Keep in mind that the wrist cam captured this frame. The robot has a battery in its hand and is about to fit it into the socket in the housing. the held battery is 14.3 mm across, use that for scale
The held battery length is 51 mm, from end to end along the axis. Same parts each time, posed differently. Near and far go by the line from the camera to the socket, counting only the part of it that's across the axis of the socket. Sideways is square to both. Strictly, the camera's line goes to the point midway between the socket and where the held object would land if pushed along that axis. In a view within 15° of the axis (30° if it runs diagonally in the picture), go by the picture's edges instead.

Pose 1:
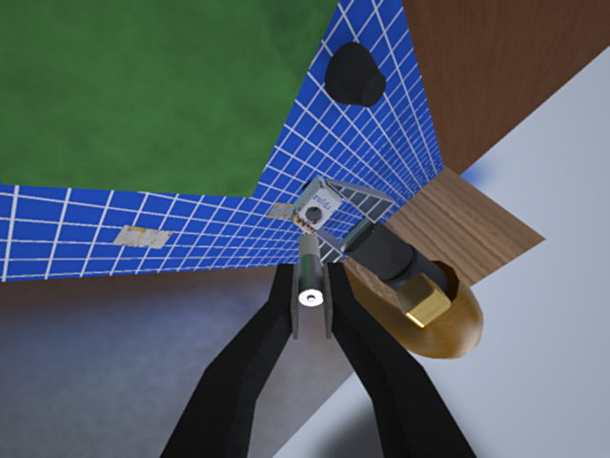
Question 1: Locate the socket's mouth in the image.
[313, 214]

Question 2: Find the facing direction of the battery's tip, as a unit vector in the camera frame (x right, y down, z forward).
[-0.01, -0.57, 0.82]

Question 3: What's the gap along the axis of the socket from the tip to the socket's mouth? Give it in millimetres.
Unclear at this size: roughly 40 to 60 mm. A closer look would settle it.

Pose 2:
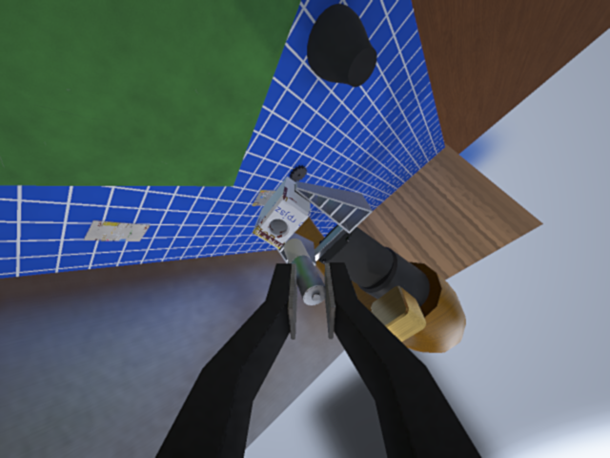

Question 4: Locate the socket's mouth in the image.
[278, 228]

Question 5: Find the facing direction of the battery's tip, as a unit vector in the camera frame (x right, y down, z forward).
[-0.29, -0.47, 0.84]

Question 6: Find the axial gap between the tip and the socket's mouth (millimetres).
21.2 mm

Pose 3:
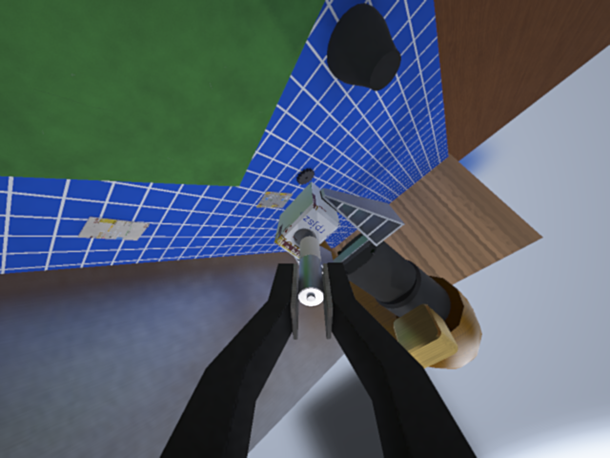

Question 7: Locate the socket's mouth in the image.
[303, 238]

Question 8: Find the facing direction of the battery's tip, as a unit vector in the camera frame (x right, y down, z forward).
[0.00, -0.51, 0.86]

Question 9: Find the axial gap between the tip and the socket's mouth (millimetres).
2.4 mm

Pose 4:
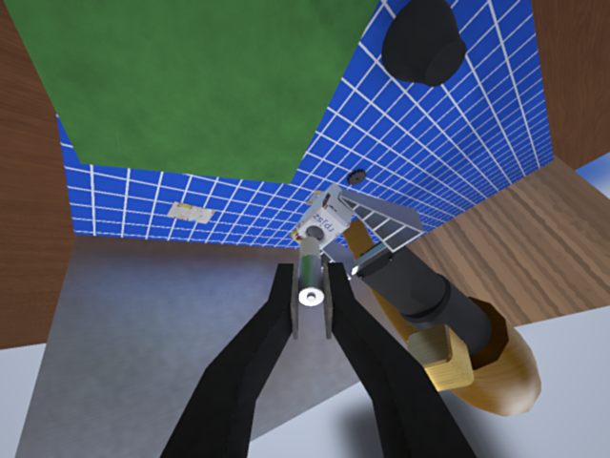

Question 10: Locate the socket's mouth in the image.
[314, 234]

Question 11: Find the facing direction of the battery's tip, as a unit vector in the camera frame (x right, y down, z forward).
[0.00, -0.51, 0.86]

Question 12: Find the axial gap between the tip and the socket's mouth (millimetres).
13.4 mm

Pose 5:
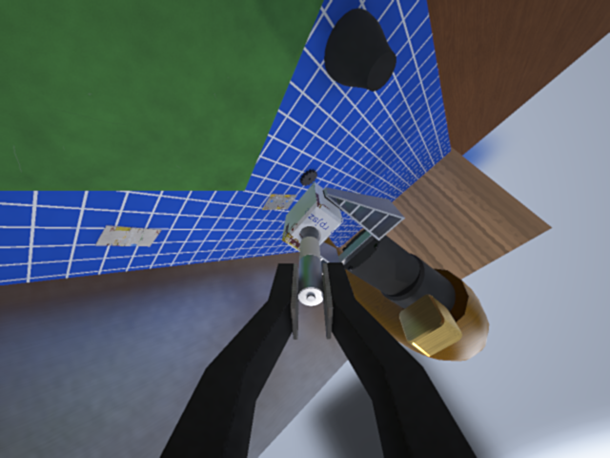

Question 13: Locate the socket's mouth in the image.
[309, 235]

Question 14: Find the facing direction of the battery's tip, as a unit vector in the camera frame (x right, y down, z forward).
[0.00, -0.51, 0.86]

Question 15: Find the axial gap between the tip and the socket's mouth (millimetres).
12.1 mm

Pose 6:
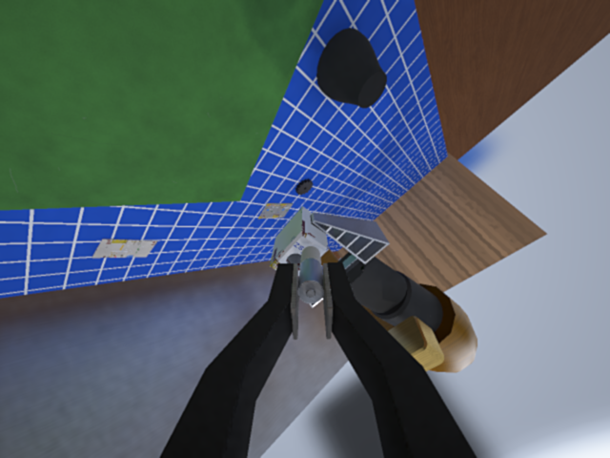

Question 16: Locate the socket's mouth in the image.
[295, 262]

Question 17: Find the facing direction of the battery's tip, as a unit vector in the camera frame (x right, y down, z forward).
[0.03, -0.29, 0.96]

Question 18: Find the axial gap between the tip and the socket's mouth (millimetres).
6.8 mm

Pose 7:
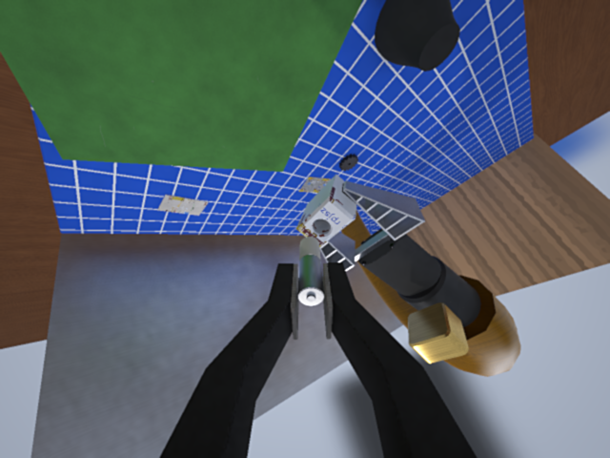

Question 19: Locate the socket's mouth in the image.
[321, 227]

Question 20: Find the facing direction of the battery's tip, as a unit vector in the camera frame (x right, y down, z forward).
[0.00, -0.51, 0.86]

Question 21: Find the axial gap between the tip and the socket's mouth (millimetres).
23.0 mm

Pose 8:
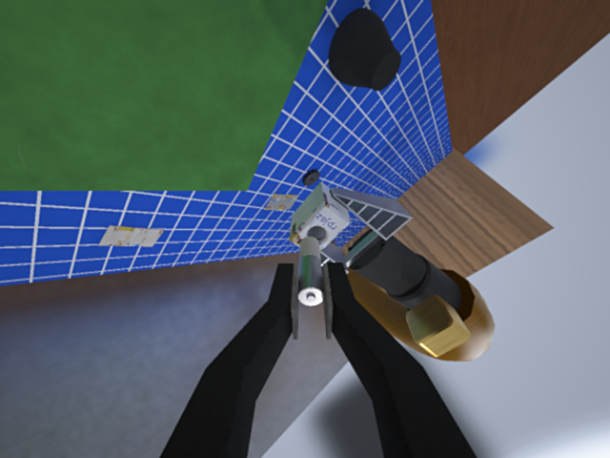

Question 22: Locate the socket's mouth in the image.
[316, 235]

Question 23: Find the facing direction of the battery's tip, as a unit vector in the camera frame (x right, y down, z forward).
[0.00, -0.51, 0.86]

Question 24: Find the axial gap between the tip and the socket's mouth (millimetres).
11.4 mm
